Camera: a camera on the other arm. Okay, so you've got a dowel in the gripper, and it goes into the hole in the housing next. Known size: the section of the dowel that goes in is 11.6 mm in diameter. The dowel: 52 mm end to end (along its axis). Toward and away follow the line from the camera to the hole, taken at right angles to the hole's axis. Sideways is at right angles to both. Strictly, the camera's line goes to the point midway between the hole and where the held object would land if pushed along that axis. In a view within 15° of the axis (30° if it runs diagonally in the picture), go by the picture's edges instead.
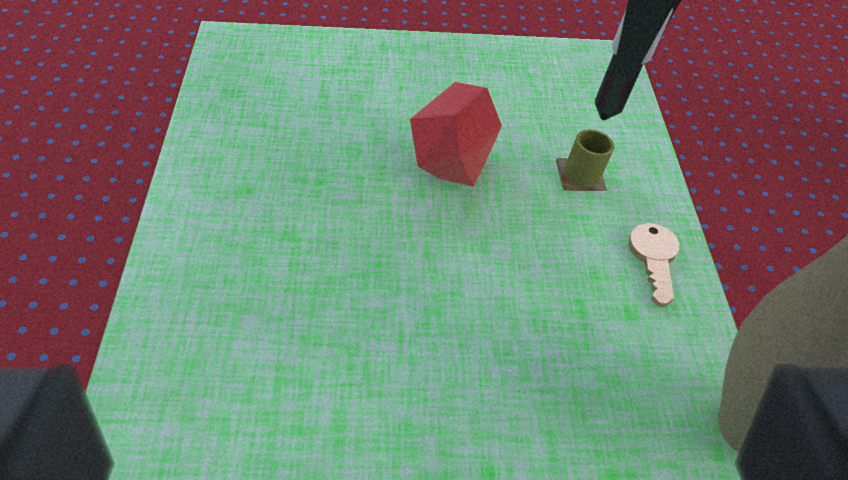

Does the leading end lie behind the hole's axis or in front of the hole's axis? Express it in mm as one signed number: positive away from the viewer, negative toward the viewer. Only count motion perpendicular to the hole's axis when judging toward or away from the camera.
1
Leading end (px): [603, 118]
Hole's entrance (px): [595, 142]
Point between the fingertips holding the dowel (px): [631, 62]
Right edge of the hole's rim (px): [611, 148]
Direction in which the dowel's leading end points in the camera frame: [-0.13, 0.62, 0.77]
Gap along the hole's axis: 11 mm
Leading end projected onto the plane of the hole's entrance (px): [594, 140]
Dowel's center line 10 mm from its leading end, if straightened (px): [611, 98]
